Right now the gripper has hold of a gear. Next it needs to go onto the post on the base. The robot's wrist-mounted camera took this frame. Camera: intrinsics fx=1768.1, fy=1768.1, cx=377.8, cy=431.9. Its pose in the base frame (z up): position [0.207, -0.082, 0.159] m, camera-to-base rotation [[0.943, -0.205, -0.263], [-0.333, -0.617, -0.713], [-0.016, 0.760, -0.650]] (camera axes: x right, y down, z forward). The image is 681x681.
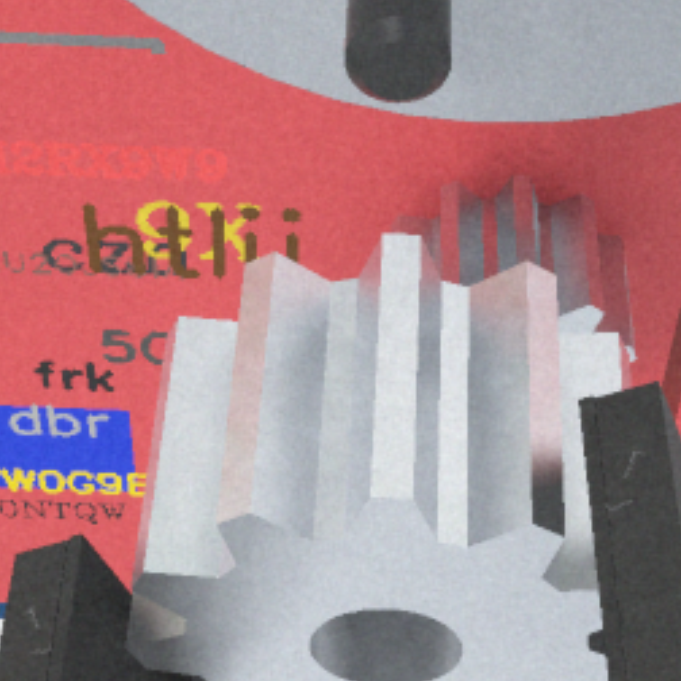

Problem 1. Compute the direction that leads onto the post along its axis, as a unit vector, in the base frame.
[0.00, 0.00, -1.00]
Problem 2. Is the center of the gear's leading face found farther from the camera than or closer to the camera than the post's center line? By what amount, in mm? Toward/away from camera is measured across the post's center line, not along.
0.0 mm
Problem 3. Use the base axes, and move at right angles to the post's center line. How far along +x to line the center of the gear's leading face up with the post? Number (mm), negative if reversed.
-0.1
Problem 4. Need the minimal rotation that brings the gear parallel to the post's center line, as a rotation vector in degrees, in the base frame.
[-3, 2, 0]
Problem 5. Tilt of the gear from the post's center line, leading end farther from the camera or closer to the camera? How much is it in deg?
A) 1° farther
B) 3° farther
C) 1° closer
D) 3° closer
D
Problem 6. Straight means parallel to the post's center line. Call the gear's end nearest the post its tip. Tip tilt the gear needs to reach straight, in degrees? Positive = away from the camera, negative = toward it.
+3°
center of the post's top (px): [397, 71]
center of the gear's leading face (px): [395, 398]
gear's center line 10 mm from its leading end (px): [390, 526]
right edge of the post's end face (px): [434, 72]
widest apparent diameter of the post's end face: 73 px
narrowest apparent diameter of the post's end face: 59 px
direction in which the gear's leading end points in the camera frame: [0.04, -0.80, 0.60]
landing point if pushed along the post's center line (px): [399, 71]
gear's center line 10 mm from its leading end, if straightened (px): [394, 520]
